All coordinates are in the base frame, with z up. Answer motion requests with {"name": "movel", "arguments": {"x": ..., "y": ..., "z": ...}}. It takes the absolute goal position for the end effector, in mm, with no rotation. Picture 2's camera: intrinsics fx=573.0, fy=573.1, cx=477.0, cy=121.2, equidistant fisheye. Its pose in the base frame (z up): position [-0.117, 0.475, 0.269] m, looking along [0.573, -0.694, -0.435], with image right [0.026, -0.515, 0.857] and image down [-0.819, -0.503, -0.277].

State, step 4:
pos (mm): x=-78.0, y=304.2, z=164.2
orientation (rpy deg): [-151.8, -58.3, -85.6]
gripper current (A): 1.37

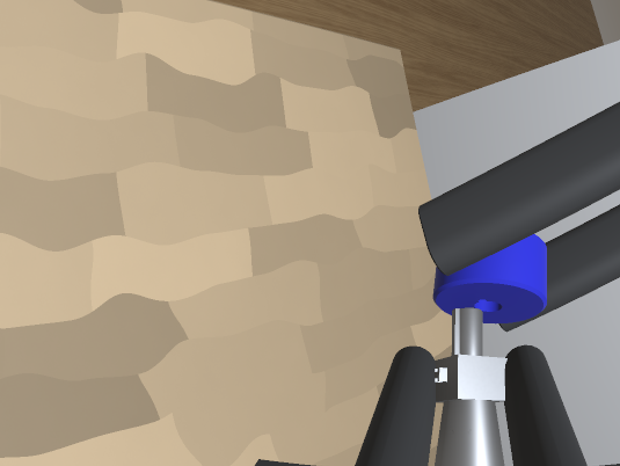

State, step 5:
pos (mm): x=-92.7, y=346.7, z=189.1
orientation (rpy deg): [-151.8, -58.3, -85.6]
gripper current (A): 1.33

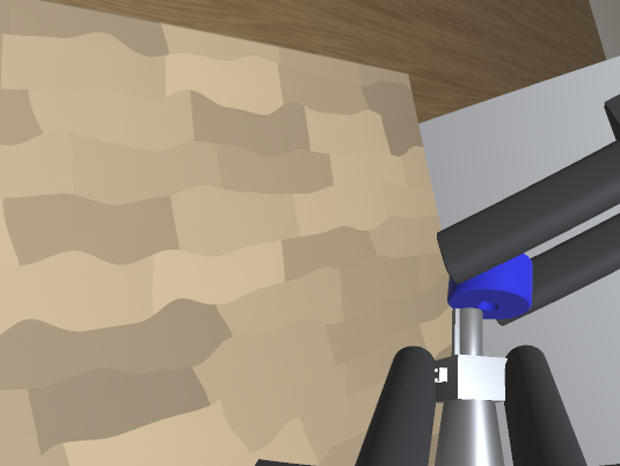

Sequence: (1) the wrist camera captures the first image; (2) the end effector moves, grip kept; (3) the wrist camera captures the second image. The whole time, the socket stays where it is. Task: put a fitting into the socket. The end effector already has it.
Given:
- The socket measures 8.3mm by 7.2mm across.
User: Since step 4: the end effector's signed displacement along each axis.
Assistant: x=-14.7, y=42.5, z=24.9

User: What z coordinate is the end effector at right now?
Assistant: 189.1
